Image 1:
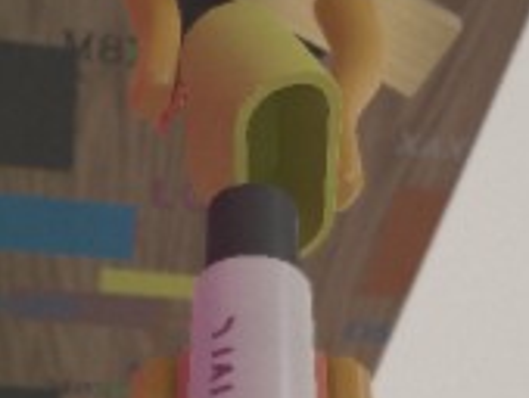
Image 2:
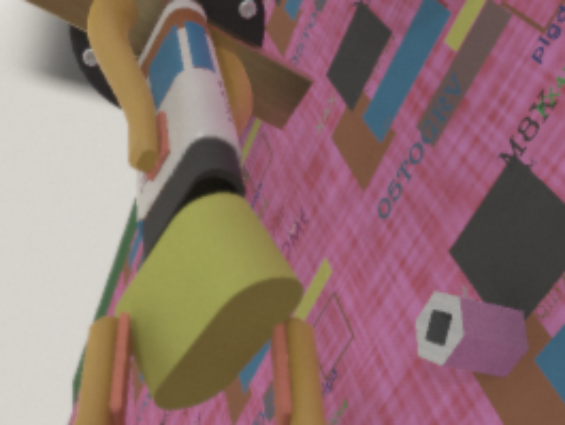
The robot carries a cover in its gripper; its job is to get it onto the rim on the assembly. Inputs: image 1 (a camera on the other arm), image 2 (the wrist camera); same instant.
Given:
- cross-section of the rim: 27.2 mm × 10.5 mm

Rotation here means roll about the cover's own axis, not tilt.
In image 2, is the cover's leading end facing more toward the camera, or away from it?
Away
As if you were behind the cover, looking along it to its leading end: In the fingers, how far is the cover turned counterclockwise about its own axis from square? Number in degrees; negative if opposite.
-33.4
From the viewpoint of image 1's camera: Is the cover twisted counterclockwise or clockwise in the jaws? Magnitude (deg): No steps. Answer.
Counterclockwise, 33.4°
